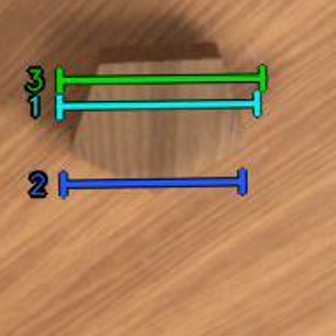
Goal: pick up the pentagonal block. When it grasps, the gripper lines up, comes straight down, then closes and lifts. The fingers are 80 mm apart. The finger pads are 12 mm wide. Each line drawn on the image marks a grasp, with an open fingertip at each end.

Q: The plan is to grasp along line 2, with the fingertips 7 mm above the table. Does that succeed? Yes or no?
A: No
